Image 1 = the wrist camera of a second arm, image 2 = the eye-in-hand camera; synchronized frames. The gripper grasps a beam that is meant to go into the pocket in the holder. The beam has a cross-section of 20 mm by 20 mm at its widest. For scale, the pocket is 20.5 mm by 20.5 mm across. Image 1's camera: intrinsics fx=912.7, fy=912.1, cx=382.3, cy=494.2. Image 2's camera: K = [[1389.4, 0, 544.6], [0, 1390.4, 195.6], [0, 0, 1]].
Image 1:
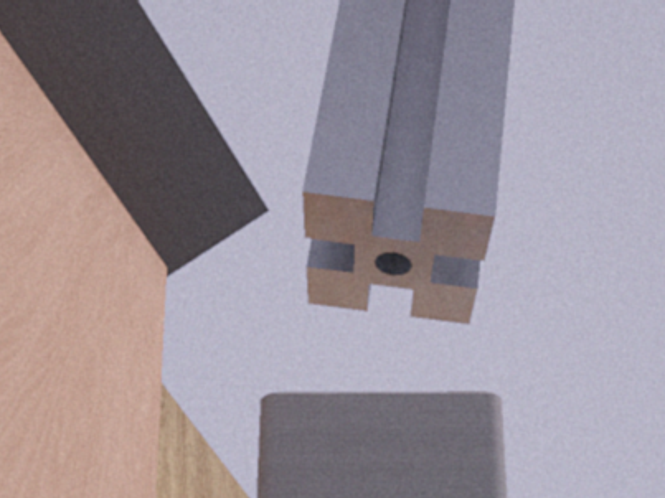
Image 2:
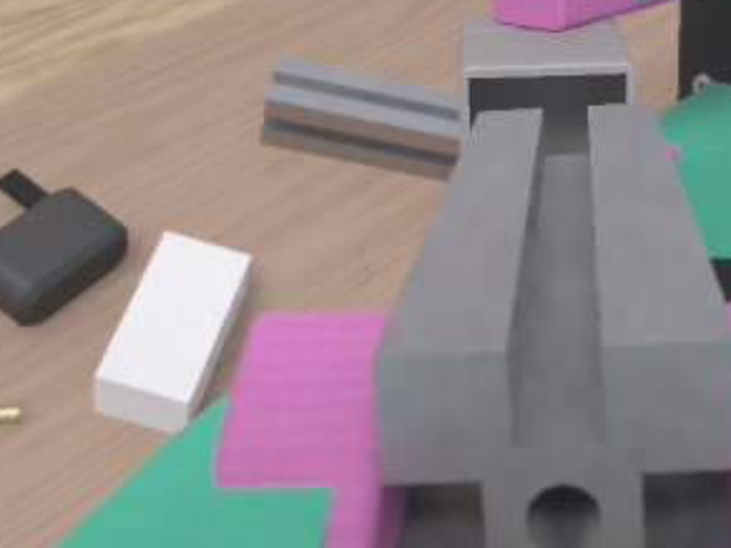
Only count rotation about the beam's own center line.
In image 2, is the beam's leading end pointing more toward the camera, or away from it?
Away
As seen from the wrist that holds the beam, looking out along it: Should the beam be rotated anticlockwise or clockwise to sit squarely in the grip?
Clockwise
